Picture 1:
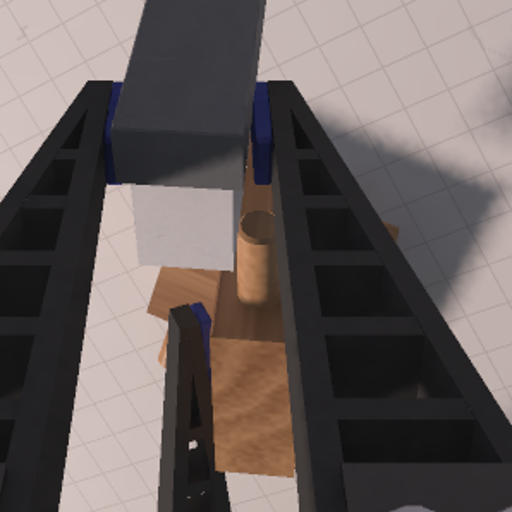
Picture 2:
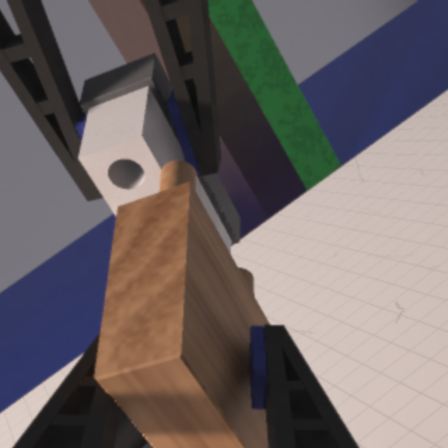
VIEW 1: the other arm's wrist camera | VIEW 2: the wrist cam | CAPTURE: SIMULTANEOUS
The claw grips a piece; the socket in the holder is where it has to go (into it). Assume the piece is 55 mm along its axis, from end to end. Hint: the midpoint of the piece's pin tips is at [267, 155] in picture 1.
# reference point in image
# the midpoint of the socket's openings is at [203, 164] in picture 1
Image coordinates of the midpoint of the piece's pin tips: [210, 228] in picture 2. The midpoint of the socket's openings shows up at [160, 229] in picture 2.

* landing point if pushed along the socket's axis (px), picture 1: [267, 153]
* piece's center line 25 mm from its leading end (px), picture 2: [207, 318]
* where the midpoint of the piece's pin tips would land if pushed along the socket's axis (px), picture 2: [210, 227]
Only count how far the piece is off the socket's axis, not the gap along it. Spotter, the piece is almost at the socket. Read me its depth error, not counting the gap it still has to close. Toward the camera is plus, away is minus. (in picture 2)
+1.8 mm
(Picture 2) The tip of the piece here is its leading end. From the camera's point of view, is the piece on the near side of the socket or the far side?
The near side.
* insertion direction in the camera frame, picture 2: [0.01, -0.75, 0.67]
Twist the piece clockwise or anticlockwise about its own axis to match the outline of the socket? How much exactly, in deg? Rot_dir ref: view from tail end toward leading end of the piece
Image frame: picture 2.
0°
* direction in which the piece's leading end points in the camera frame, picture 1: [-0.03, -0.74, -0.67]
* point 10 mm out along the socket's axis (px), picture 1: [204, 209]
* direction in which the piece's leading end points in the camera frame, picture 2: [0.00, -0.76, 0.66]
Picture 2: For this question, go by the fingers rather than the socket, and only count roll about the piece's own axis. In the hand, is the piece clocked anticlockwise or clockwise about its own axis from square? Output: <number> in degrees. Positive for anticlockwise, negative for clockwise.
24
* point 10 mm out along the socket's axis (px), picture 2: [156, 262]
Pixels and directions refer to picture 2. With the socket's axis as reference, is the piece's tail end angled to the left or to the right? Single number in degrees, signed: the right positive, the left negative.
1
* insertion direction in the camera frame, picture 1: [-0.02, -0.75, -0.66]
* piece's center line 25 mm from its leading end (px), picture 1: [266, 261]
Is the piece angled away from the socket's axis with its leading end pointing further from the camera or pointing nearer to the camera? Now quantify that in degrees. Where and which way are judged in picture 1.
1° nearer
